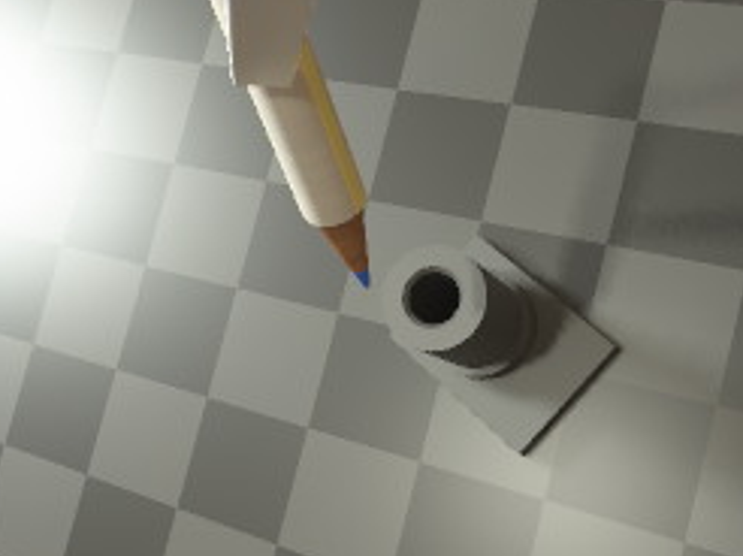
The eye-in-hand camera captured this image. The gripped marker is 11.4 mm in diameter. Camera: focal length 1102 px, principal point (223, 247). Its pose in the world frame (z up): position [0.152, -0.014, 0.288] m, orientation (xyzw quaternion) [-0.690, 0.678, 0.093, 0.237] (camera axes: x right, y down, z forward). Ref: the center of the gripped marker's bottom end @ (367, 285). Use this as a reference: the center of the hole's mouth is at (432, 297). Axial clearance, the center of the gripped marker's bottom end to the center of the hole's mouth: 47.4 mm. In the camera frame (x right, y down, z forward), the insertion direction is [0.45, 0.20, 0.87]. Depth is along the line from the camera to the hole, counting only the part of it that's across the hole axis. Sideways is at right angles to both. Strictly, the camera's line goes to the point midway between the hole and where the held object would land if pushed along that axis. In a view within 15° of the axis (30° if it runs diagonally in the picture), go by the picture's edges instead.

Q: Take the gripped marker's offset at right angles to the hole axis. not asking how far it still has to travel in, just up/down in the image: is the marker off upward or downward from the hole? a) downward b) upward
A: a
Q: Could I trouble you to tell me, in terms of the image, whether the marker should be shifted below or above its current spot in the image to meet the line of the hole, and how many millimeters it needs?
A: Above, 4 mm
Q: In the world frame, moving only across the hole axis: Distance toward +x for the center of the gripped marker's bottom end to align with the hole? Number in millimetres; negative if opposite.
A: 6
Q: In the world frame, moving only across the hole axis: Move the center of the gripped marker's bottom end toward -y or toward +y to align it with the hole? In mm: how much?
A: 2 mm +y
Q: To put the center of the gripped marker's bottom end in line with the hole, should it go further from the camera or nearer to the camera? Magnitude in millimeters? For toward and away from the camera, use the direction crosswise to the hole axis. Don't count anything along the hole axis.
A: 4 mm further
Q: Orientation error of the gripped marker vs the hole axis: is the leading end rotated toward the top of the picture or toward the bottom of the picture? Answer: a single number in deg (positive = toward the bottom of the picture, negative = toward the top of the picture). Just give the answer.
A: 27
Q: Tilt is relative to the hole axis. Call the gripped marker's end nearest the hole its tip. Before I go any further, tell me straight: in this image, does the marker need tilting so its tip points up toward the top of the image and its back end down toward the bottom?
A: Yes
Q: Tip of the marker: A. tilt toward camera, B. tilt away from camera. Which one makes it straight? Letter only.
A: B
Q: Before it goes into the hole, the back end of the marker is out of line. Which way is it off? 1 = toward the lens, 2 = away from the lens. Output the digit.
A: 2
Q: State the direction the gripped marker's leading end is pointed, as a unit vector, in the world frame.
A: [-0.52, 0.01, -0.86]
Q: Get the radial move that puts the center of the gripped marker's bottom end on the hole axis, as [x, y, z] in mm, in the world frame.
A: [5.6, 1.7, 0.0]
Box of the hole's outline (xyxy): [406, 271, 459, 324]
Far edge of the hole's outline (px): (410, 285)
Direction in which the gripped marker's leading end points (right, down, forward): [0.35, 0.68, 0.65]
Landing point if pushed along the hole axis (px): (439, 322)
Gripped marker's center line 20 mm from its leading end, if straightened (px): (326, 265)
